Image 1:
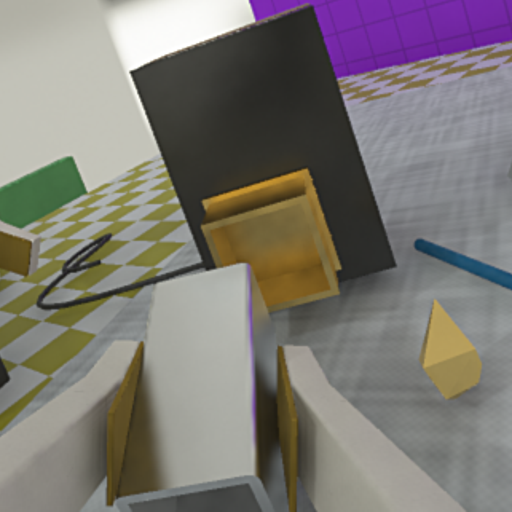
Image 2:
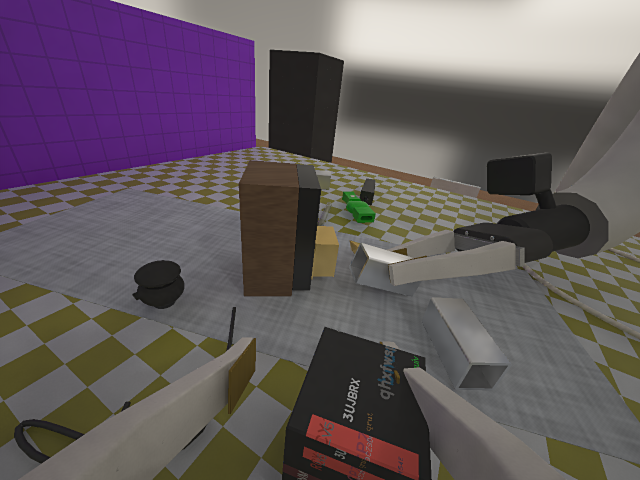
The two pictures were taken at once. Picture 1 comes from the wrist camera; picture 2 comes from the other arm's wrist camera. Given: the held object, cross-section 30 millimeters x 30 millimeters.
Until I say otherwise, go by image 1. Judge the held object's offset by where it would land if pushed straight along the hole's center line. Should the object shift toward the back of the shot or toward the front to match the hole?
Toward the front

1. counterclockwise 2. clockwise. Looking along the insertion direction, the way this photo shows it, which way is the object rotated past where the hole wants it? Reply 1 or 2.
2

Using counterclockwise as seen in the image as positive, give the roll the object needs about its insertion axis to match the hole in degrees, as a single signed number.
3

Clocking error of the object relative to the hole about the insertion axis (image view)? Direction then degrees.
CW 3 deg

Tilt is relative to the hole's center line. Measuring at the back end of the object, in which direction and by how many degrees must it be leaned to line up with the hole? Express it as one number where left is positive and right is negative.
+7°

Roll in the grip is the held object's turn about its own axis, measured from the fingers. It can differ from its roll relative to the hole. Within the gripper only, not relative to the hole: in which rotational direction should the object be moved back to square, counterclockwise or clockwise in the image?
Clockwise

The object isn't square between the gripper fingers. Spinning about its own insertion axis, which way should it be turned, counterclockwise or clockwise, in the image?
clockwise

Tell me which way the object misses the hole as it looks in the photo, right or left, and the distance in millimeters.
Left, 14.8 millimeters

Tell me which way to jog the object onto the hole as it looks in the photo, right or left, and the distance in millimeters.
Right, 14.8 millimeters

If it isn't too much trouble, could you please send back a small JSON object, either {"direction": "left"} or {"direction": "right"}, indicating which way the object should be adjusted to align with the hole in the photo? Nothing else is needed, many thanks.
{"direction": "right"}

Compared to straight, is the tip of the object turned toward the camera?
Yes

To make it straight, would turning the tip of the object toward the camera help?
No

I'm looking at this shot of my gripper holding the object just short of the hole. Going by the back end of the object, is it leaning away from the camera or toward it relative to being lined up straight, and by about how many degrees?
Away from the camera, 13°
